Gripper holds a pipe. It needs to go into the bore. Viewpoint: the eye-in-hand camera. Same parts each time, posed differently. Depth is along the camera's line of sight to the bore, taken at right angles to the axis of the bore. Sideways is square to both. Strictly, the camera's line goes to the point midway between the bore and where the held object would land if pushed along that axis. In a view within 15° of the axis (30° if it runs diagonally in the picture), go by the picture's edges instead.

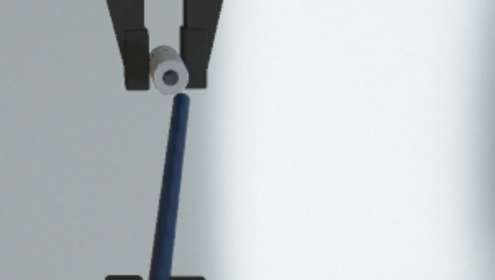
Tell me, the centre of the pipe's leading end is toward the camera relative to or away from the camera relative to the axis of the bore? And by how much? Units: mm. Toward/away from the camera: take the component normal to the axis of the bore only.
toward, 1 mm
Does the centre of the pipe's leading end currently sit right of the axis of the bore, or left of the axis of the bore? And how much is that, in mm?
right, 1 mm
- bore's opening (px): (170, 78)
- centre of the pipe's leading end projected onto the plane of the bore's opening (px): (170, 74)

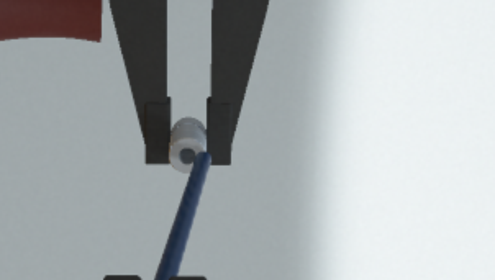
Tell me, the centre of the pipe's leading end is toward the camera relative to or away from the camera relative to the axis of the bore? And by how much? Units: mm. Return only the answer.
0 mm
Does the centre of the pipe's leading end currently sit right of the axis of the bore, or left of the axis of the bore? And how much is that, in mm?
right, 6 mm
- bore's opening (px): (187, 156)
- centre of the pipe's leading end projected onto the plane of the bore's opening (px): (203, 156)

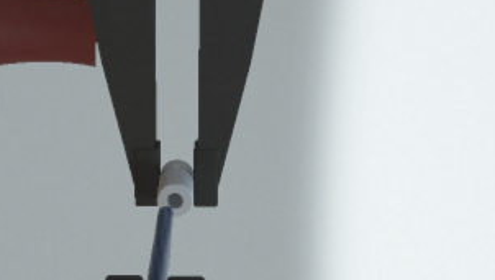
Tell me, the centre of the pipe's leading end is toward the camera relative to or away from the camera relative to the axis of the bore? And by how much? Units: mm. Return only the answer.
away, 3 mm
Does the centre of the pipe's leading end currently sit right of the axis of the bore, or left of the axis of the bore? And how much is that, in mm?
left, 3 mm
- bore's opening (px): (174, 201)
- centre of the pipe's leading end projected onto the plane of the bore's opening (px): (166, 206)

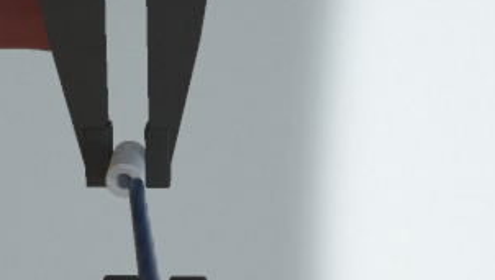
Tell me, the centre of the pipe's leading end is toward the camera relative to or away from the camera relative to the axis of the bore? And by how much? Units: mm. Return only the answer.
toward, 2 mm
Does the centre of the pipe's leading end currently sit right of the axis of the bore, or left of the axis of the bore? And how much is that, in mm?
right, 5 mm
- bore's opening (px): (123, 181)
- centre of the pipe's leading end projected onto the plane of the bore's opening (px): (136, 179)

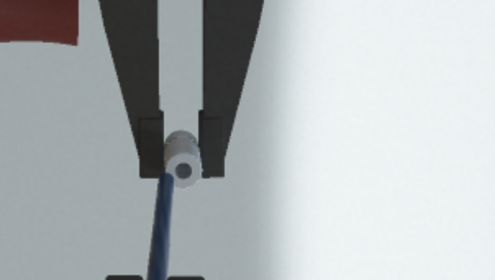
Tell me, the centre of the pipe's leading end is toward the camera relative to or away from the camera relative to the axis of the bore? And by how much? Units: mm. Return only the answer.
away, 2 mm
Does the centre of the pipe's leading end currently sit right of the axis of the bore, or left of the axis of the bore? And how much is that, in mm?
left, 7 mm
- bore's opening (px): (183, 171)
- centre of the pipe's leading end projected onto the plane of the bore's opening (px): (166, 177)

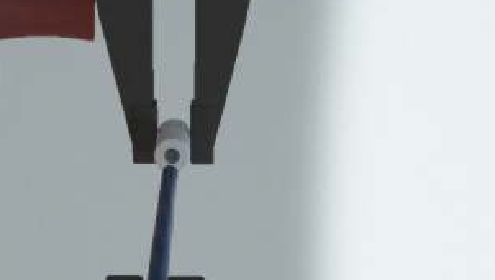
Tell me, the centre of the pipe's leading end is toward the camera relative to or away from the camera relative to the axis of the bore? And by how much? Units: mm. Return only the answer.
0 mm
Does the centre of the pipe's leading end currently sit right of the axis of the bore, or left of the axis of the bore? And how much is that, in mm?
0 mm
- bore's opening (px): (171, 156)
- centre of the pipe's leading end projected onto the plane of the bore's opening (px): (171, 156)

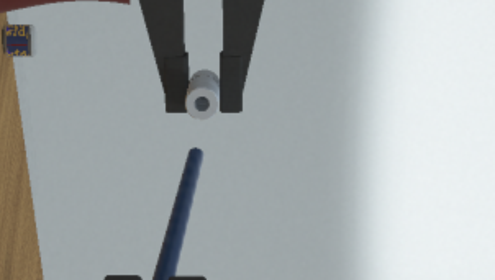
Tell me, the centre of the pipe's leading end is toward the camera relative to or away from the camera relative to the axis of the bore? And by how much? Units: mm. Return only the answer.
away, 5 mm
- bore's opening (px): (201, 104)
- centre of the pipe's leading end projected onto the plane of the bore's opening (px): (201, 115)

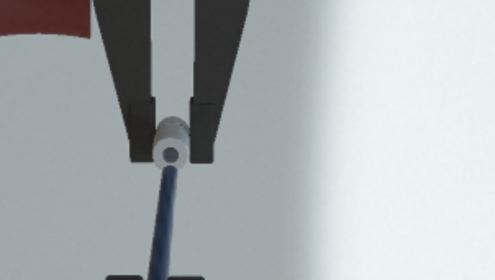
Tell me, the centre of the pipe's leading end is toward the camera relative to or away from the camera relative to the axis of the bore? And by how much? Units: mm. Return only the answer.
away, 3 mm
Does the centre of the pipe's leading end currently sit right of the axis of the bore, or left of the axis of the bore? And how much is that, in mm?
0 mm
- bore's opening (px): (170, 155)
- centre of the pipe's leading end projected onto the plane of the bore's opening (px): (170, 163)
